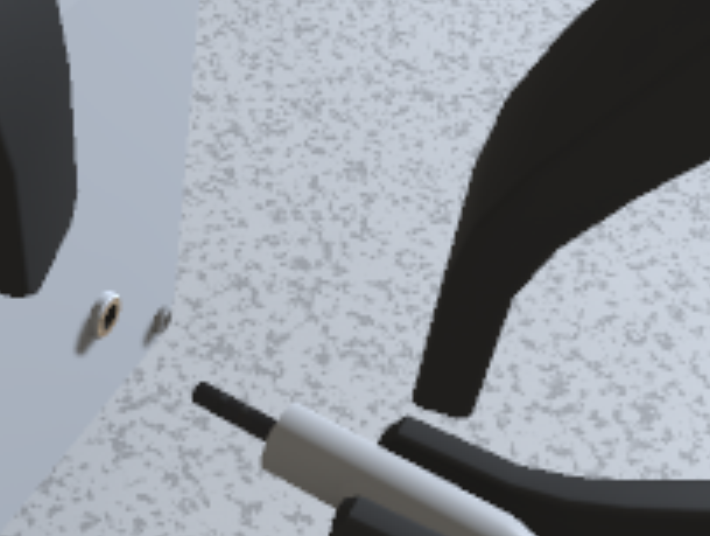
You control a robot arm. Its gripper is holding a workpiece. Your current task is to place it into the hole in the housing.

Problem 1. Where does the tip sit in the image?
(196, 390)
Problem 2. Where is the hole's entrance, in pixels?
(109, 317)
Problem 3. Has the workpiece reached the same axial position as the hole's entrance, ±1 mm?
no
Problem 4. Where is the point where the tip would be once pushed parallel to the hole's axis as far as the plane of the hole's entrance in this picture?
(89, 341)
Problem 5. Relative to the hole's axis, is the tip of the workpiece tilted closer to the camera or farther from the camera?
farther
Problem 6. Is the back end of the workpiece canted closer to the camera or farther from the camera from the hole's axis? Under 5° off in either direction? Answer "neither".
neither
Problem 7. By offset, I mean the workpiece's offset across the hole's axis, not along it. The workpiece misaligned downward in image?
Yes
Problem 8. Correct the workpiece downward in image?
No
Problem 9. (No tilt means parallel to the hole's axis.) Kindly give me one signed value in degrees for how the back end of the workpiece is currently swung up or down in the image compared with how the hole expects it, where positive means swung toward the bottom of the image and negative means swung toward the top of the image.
+3°
